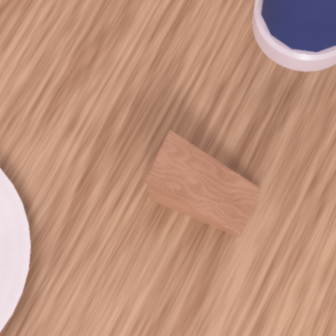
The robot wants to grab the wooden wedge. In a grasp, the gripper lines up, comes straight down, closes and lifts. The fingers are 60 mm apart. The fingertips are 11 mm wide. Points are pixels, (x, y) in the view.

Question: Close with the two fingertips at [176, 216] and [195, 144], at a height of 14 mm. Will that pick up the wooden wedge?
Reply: Yes.
